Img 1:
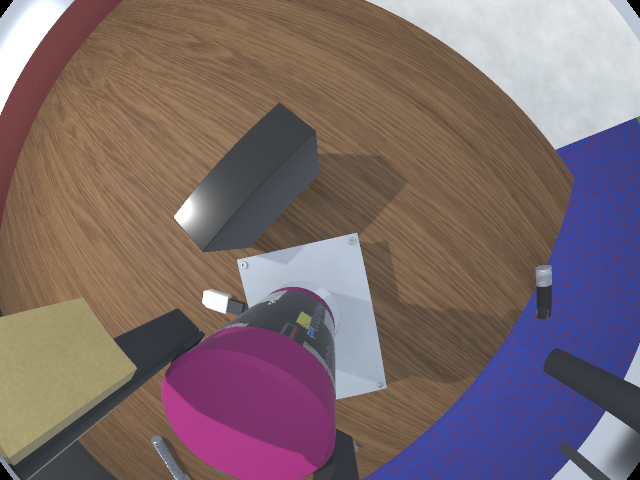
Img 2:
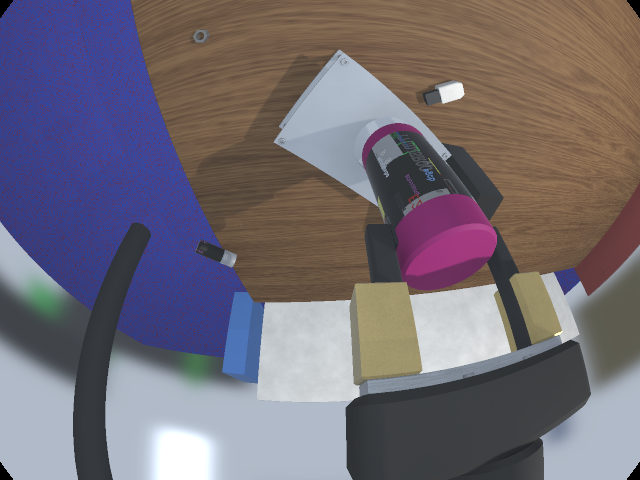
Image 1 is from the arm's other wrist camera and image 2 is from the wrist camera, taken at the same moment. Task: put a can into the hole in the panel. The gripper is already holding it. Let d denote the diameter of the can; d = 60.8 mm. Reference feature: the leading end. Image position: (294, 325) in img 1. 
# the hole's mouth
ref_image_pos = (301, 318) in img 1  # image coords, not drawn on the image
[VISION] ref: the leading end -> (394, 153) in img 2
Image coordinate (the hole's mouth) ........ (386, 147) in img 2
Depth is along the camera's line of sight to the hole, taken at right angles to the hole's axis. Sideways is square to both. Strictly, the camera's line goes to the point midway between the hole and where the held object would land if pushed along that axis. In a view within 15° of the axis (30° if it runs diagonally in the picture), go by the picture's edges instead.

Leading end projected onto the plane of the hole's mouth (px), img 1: (296, 318)
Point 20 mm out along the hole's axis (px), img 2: (392, 158)
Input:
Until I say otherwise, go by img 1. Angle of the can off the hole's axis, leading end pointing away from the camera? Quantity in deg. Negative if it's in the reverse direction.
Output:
1
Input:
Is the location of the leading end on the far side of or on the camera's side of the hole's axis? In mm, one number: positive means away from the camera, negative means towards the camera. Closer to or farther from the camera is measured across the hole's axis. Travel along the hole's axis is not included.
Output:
1.7
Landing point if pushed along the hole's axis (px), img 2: (390, 145)
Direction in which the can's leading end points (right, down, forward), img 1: [0.05, 0.03, 1.00]
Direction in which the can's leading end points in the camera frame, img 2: [-0.06, -0.76, 0.65]
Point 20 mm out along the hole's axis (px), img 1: (299, 326)
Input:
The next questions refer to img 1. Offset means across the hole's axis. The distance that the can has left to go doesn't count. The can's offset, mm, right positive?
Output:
-3.8 mm
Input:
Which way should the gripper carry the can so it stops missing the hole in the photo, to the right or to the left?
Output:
It should carry it to the right.
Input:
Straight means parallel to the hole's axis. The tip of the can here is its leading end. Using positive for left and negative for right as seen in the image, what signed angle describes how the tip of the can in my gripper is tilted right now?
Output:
-2°
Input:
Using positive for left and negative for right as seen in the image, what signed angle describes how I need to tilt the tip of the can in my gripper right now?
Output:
2°
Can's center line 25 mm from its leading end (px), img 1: (288, 336)
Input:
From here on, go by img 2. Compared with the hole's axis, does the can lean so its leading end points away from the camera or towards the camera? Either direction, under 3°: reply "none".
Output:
none
